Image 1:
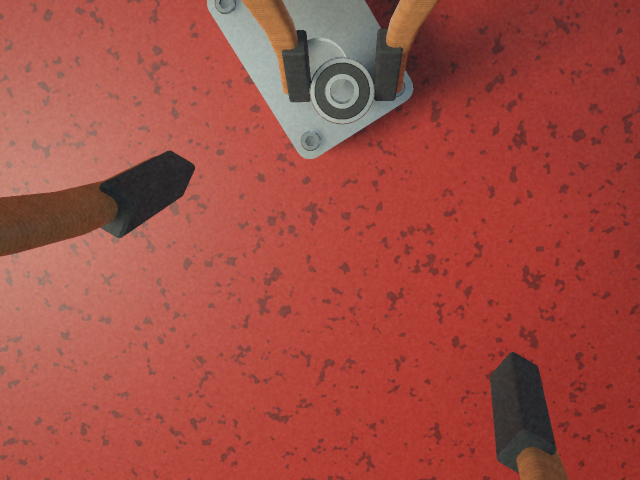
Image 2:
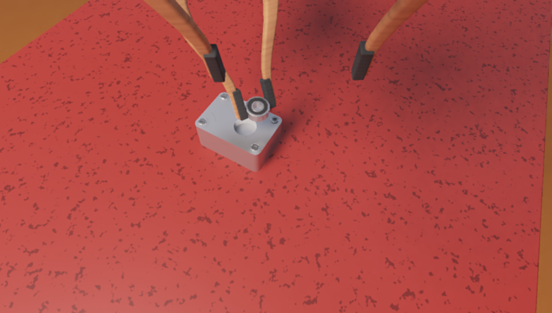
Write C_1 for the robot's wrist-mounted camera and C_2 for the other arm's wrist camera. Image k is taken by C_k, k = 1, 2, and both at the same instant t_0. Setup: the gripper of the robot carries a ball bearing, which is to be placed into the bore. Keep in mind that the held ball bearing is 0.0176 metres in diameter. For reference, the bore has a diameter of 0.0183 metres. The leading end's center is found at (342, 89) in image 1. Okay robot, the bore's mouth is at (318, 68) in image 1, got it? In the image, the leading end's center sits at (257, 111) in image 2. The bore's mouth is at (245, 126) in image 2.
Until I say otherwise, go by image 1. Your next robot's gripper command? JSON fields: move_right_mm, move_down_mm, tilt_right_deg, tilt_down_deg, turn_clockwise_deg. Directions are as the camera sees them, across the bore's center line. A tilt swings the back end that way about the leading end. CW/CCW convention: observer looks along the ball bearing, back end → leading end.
{"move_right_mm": -7.4, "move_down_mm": -7.5, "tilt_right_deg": 0, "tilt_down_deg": -7, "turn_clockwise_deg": 0}
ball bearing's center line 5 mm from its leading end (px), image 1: (342, 90)
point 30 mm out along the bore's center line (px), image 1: (314, 58)
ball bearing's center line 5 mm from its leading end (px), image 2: (257, 107)
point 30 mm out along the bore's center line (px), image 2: (243, 101)
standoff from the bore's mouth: 22.1 mm
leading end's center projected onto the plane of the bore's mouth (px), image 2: (257, 129)
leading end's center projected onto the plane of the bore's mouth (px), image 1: (342, 92)
